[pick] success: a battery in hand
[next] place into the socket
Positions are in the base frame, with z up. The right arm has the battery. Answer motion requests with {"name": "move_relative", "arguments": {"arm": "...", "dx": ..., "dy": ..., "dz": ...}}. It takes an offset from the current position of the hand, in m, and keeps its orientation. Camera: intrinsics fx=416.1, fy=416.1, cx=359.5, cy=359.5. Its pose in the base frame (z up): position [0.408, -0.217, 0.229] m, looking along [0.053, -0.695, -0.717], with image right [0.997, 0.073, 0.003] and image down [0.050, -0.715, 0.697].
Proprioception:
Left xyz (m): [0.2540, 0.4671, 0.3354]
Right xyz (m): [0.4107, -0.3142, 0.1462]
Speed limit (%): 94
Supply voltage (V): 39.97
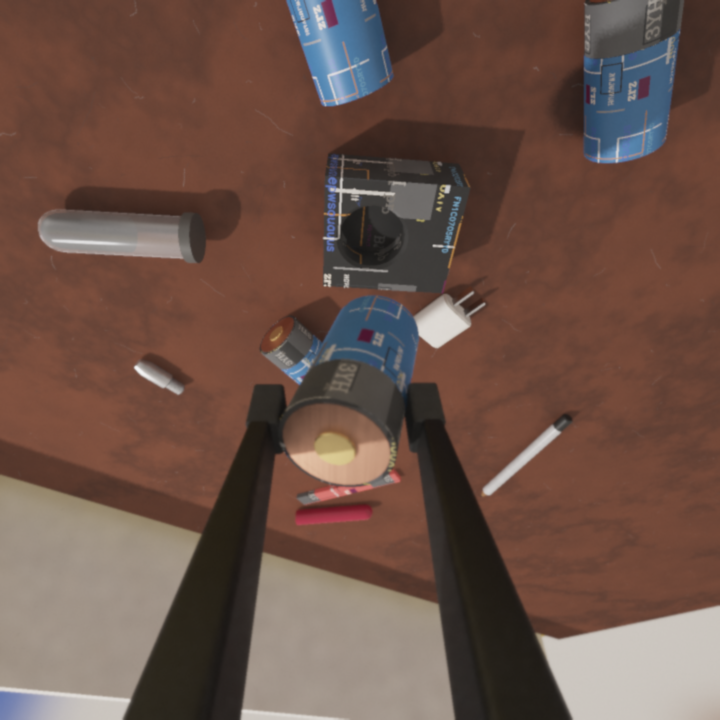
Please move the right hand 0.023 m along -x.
{"name": "move_relative", "arguments": {"arm": "right", "dx": -0.0230, "dy": 0.0000, "dz": 0.0000}}
